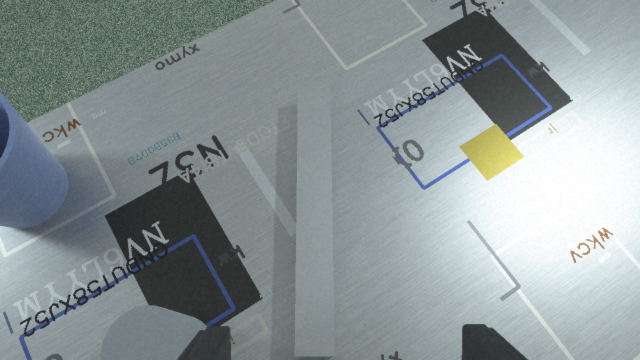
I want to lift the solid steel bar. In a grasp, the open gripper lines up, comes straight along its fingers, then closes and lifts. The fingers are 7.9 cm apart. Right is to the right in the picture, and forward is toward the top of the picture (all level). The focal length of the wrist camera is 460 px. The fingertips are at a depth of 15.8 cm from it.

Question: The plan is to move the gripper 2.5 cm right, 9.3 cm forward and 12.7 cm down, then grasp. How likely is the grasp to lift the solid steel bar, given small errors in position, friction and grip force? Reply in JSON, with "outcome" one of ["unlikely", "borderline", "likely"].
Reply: {"outcome": "unlikely"}
